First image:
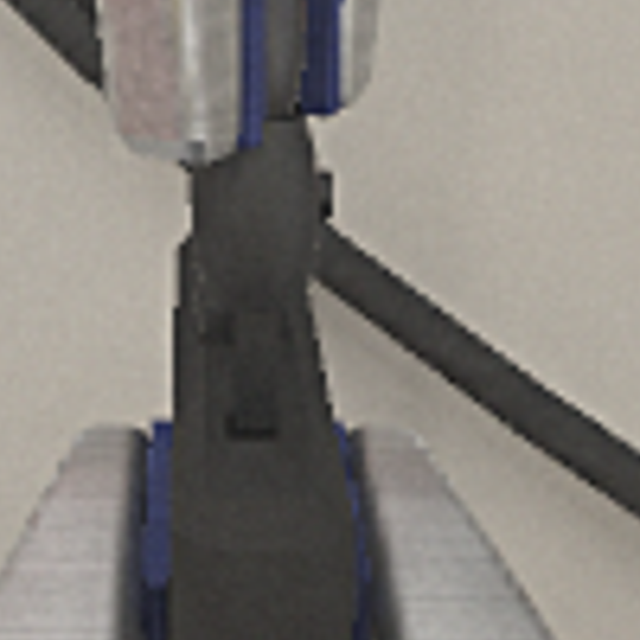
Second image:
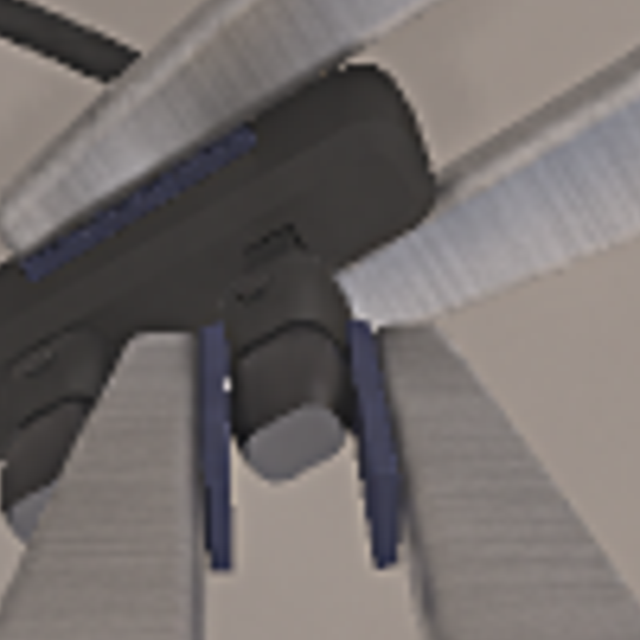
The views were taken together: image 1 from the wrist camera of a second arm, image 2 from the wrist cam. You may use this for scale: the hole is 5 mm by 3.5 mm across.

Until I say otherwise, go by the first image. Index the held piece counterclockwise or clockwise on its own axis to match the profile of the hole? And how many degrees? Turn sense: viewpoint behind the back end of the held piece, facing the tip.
Can't tell exactly from this view: somewhere between 4 degrees clockwise and 27 degrees counterclockwise. I'd look again from closer, or from another side.

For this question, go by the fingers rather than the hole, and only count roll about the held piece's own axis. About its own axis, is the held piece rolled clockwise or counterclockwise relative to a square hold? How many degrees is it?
Can't tell exactly from this view: somewhere between 10 degrees counterclockwise and 41 degrees counterclockwise. I'd look again from closer, or from another side.

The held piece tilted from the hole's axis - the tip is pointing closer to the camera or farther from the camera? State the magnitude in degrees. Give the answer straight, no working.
0 degrees

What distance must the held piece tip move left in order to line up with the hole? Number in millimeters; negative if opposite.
0

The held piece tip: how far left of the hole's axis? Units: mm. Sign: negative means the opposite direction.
0
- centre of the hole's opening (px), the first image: (253, 425)
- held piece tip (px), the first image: (254, 422)
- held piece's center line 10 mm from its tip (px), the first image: (254, 284)
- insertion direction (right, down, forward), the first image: [0.00, 0.98, 0.22]
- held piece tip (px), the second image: (275, 251)
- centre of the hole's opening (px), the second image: (276, 252)
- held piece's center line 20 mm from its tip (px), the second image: (285, 351)
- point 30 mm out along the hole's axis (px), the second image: (291, 407)
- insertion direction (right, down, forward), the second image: [0.00, -0.30, 0.95]
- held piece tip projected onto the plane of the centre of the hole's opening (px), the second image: (275, 251)
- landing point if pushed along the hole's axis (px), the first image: (254, 424)
